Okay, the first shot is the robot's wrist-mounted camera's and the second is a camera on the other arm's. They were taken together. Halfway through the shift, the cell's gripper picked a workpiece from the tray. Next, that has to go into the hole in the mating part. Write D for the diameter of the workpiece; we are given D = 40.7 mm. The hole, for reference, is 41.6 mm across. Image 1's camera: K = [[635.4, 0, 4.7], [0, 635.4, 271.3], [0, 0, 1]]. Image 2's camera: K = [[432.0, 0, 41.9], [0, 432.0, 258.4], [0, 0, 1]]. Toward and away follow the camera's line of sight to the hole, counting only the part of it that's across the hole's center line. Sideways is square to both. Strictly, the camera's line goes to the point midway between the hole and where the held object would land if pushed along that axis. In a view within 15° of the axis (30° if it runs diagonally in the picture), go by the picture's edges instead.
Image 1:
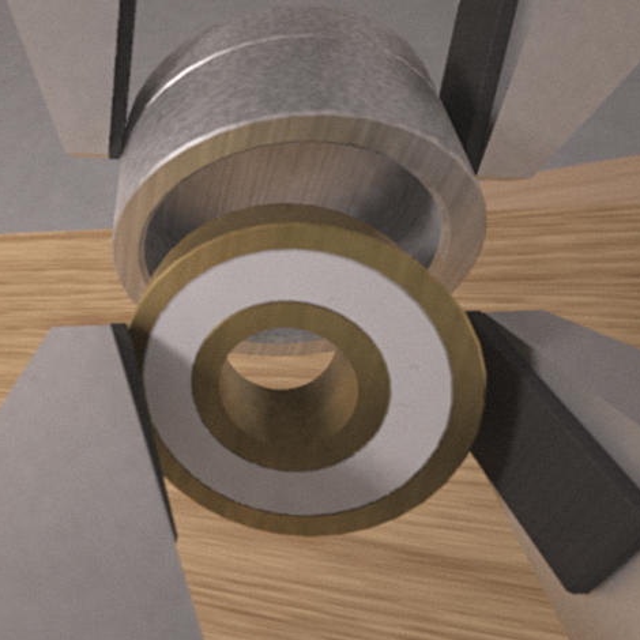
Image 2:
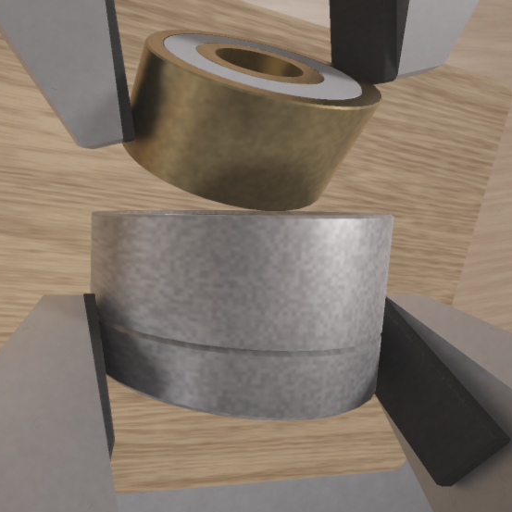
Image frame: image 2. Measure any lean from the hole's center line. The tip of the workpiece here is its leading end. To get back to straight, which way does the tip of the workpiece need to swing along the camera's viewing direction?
Toward the camera
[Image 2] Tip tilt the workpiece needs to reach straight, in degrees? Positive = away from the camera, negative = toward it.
-28°
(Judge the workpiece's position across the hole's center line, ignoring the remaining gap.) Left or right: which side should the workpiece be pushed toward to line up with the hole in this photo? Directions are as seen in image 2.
right
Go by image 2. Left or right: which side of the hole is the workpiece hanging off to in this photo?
left
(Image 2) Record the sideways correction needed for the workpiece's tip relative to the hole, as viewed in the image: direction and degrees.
Right, 19°
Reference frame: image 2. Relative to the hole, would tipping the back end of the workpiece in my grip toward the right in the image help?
No
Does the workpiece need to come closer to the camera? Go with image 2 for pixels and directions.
Yes.
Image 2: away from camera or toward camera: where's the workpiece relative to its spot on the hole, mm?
away from camera, 5.2 mm
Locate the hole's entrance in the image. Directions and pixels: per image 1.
(282, 258)
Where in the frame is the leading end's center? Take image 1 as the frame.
(277, 340)
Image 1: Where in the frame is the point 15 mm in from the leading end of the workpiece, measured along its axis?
(284, 378)
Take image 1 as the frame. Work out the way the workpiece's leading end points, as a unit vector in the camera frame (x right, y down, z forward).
[0.34, -0.23, 0.91]
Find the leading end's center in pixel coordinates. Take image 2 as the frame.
(218, 154)
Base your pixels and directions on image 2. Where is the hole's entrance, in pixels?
(224, 212)
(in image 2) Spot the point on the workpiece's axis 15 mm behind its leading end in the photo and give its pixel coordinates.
(250, 79)
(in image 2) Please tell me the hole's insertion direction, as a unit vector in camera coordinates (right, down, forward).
[0.00, 0.99, 0.13]
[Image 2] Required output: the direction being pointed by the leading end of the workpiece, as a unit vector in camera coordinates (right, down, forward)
[-0.13, 0.75, 0.64]
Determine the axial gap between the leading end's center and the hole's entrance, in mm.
11.7 mm
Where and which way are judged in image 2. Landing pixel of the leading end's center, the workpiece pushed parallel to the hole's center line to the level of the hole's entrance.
(215, 211)
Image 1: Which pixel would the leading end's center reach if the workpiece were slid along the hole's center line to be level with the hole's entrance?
(271, 281)
